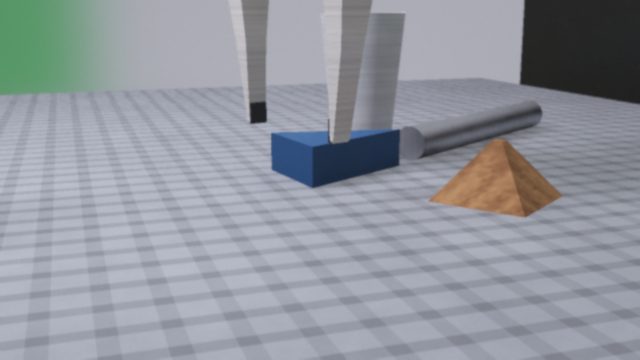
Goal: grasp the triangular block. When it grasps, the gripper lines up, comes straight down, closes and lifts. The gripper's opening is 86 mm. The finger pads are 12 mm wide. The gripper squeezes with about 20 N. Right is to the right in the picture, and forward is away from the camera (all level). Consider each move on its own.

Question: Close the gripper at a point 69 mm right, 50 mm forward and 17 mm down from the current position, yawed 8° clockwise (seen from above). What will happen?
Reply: It's held firmly, and lifts cleanly.

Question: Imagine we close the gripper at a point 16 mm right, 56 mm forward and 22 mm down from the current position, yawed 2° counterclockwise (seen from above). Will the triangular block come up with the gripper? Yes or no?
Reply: No
